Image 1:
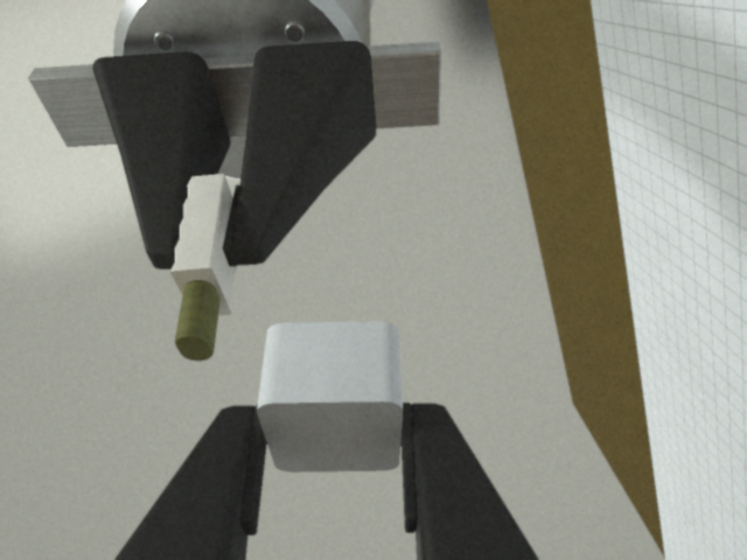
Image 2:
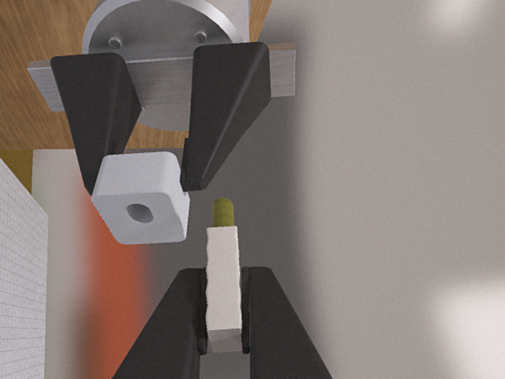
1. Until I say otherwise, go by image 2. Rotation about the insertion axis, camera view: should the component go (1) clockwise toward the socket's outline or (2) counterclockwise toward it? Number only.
2
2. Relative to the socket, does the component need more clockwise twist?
No.
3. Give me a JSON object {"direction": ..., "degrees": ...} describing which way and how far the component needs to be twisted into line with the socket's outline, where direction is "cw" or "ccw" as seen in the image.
{"direction": "ccw", "degrees": 3}
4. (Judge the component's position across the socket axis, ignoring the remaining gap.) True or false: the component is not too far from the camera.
True
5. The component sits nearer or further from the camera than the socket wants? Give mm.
Nearer, 8.5 mm.
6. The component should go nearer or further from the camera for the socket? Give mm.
Further, 8.5 mm.
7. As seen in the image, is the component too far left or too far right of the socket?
Too far right
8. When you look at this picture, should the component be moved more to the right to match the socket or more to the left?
left
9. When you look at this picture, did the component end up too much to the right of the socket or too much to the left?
right
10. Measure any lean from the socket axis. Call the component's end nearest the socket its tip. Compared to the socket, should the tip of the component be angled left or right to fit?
Right.
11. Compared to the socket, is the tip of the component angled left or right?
Left.
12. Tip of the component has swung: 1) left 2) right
1
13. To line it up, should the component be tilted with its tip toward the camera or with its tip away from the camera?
Tilt it 2° with its tip toward the camera.
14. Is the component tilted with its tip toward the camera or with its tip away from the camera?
It's tilted 2° with its tip away from the camera.
